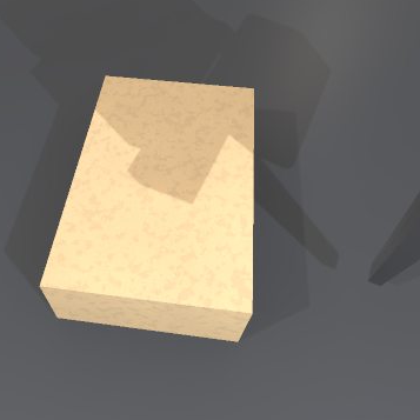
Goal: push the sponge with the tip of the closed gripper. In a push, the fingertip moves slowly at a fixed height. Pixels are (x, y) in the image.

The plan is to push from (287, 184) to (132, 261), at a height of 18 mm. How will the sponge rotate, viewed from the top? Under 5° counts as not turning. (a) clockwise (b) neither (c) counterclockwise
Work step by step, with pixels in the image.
In the image, it goes mostly left.
The center of mass is at (164, 193). Projected to the push's height, it's at (164, 187).
The push's line passes below the center of mass.
Pushing left, below the center of mass, turns it clockwise.
Answer: a
